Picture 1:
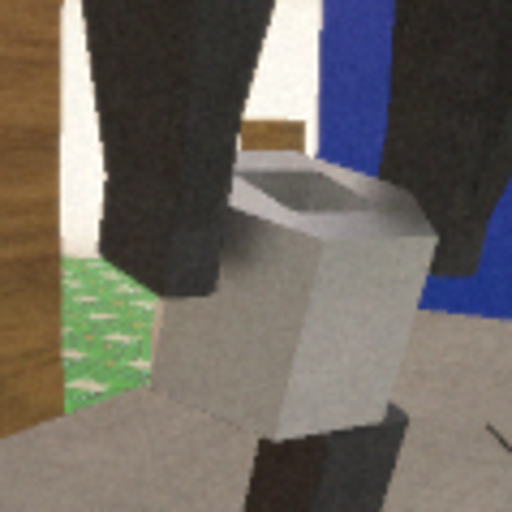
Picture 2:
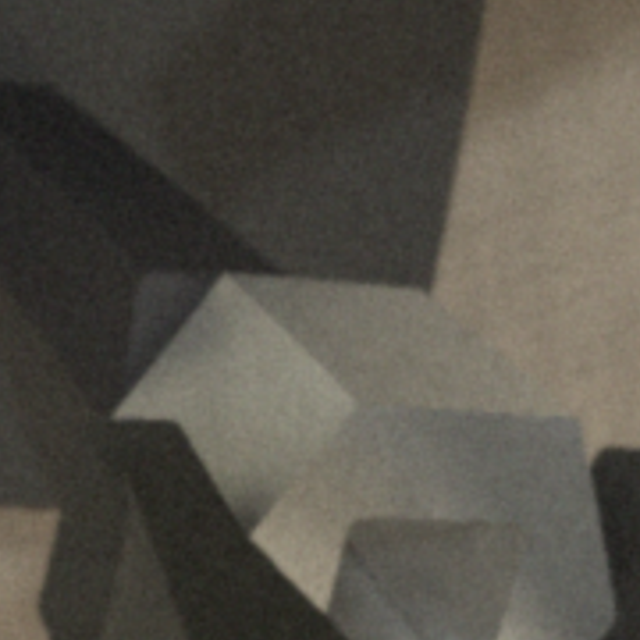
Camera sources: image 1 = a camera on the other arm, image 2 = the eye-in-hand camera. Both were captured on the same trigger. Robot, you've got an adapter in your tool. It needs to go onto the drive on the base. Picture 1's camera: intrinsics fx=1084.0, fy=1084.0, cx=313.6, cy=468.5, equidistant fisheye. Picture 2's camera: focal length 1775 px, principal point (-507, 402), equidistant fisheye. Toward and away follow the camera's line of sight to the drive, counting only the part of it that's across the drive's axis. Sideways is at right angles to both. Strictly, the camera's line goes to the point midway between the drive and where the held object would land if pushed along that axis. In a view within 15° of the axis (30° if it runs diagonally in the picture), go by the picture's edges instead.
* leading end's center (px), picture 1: (262, 374)
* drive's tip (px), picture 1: (341, 399)
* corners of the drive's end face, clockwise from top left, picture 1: (269, 379), (349, 367), (413, 418), (331, 434)
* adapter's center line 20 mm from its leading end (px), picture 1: (299, 219)
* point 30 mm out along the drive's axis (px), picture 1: (404, 164)
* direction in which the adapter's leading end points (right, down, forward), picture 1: [-0.23, 0.83, 0.51]
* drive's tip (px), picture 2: (208, 363)
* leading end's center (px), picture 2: (285, 457)
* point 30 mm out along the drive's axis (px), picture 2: (383, 556)
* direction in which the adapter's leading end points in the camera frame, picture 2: [0.04, -0.38, 0.92]
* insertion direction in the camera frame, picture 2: [0.02, -0.38, 0.93]
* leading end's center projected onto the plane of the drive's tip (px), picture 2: (282, 453)
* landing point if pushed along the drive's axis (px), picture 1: (261, 380)
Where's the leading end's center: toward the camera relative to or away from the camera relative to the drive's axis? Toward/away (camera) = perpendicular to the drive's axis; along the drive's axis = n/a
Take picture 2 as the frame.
away
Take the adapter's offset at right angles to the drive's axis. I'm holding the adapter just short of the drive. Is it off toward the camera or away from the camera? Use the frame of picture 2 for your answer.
It's off away from the camera.
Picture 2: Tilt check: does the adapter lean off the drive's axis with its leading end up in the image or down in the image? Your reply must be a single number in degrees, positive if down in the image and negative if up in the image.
-1
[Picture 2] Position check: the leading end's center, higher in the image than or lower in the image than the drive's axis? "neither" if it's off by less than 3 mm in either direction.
neither
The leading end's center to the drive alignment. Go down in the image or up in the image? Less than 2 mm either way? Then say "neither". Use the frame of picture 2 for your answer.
neither
